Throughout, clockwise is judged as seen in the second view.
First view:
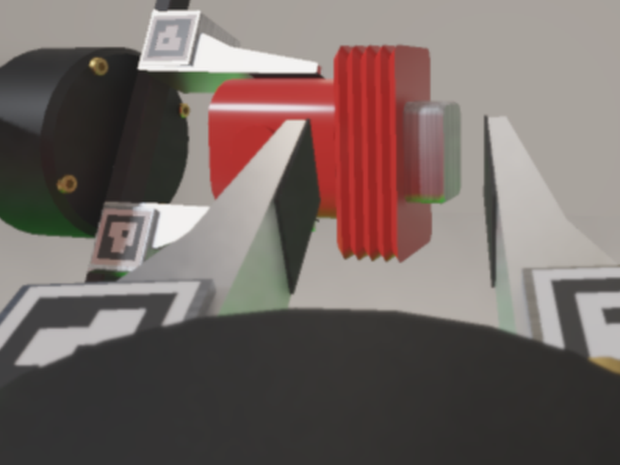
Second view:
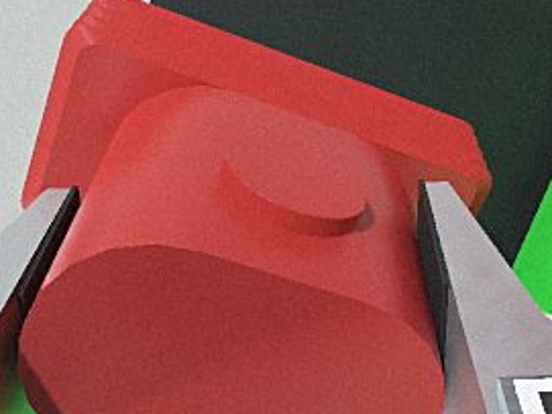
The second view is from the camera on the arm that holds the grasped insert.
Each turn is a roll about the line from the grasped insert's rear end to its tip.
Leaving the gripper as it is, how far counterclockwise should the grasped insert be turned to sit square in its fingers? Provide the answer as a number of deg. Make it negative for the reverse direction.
22
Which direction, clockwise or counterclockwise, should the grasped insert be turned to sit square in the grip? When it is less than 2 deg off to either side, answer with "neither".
Counterclockwise
